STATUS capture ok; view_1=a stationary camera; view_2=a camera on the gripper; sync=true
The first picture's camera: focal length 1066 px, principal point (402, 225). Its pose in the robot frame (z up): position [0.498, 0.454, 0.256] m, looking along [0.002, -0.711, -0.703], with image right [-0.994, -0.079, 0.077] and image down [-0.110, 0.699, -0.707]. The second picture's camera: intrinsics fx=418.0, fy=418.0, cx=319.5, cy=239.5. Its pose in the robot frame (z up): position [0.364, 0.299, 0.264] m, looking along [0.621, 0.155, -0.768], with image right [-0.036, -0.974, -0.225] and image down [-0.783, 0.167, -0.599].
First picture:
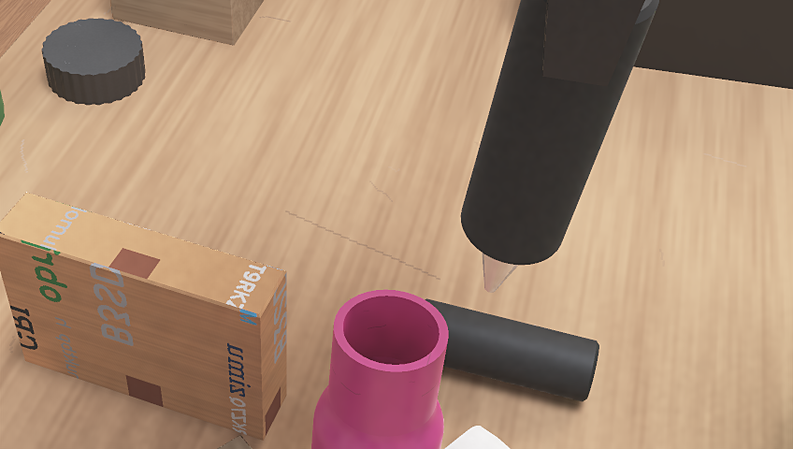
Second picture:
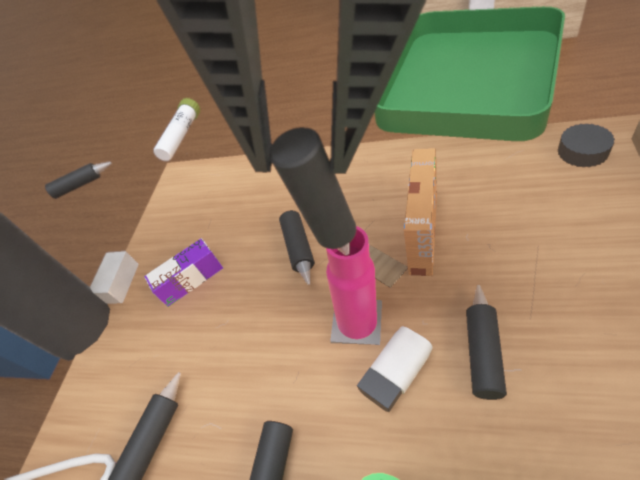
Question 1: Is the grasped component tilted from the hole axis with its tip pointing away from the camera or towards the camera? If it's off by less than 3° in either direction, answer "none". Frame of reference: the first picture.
Away

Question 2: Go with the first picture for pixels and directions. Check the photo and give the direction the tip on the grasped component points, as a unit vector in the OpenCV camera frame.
[-0.14, 0.64, 0.76]

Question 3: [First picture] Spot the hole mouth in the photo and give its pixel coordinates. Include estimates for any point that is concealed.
(391, 329)

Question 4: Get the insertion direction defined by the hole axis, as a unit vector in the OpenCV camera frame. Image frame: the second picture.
[0.13, 0.60, 0.79]

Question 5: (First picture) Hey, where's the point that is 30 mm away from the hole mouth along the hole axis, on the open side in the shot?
(407, 210)

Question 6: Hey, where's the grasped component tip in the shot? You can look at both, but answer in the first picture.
(490, 287)

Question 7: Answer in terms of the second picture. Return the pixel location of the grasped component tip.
(346, 252)

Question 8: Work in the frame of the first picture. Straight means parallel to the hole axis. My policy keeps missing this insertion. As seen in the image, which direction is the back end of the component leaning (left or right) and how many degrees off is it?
Right, 4 degrees

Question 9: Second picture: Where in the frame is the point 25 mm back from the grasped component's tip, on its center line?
(331, 223)

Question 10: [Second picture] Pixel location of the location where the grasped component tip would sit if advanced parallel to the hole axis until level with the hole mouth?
(348, 269)

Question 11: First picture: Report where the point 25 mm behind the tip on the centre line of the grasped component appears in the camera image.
(520, 200)

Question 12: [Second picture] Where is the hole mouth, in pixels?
(346, 241)

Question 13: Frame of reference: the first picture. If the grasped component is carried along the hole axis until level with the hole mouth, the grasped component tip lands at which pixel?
(479, 340)
